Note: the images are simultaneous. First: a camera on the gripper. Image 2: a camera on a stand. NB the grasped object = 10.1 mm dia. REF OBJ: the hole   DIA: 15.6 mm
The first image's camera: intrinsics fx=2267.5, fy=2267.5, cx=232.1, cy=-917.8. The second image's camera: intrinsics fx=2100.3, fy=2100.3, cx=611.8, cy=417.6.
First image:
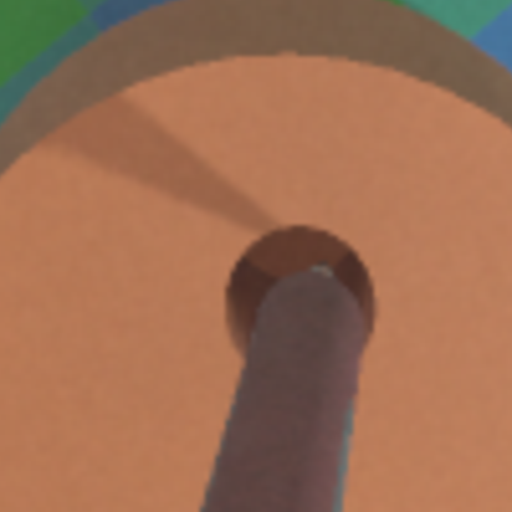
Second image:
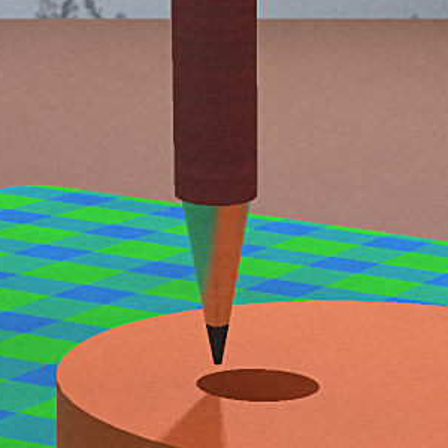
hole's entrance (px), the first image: [300, 306]
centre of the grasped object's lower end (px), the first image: [323, 267]
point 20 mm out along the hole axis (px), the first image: [304, 381]
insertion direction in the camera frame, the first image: [0.01, 0.18, 0.98]
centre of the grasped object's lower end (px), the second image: [217, 363]
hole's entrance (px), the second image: [258, 384]
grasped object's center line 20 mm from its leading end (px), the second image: [216, 212]
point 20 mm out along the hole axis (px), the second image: [262, 231]
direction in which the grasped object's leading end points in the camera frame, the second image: [-0.06, 0.92, 0.38]
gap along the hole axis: 0.26 cm
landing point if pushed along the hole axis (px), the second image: [217, 383]
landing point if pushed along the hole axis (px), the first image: [322, 259]
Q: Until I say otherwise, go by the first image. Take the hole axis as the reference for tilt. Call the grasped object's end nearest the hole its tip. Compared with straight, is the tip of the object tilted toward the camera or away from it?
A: The tip is tilted 4° away from the camera.
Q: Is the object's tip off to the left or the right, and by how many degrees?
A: The right, 5°
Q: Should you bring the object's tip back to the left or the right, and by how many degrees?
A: The left, 5°
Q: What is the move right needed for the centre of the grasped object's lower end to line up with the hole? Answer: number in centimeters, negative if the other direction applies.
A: -0.27
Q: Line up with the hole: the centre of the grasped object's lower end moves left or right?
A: left
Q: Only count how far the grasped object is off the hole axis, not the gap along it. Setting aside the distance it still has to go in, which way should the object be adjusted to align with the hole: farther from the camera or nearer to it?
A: Farther
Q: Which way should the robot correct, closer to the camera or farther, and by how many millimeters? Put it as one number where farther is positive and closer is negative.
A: +4.4 mm
